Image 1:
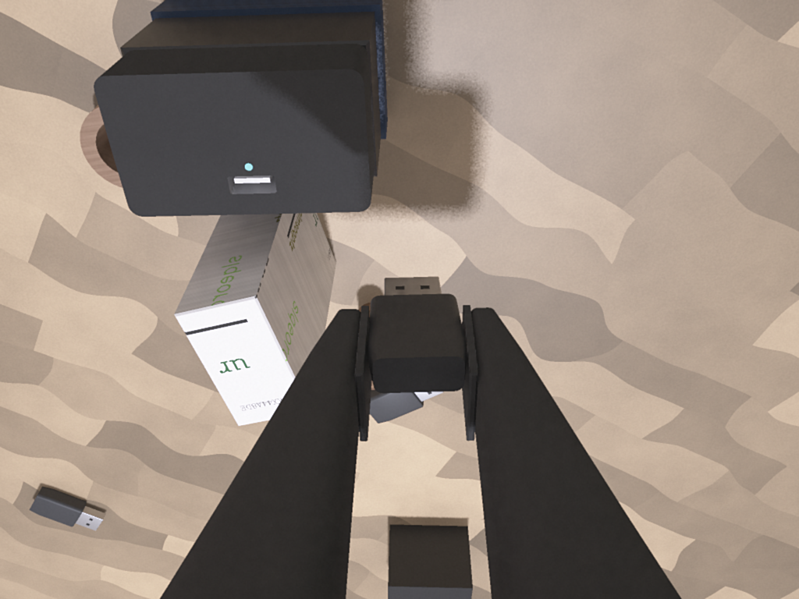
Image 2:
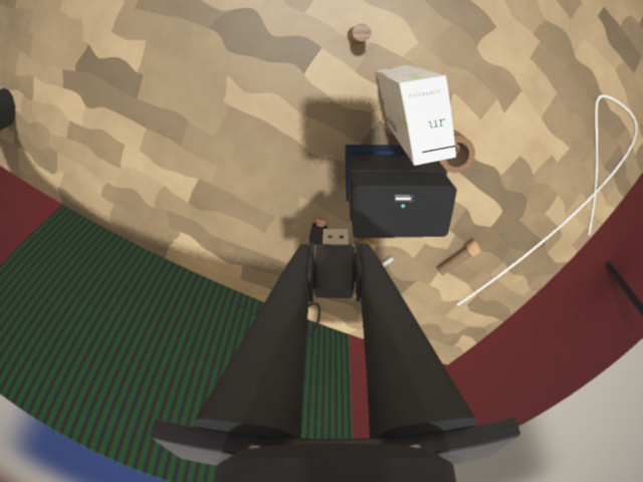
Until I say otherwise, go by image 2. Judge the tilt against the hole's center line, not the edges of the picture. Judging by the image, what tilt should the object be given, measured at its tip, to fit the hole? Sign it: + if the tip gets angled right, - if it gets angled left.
-4°

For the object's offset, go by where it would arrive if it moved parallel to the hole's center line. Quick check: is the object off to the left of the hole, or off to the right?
It's off to the left.

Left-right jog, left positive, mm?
-40.5 mm

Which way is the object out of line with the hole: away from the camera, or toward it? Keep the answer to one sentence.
It is out of line toward the camera.

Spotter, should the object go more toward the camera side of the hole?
No

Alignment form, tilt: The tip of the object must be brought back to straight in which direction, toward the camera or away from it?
The tip must be brought back 9° away from the camera.
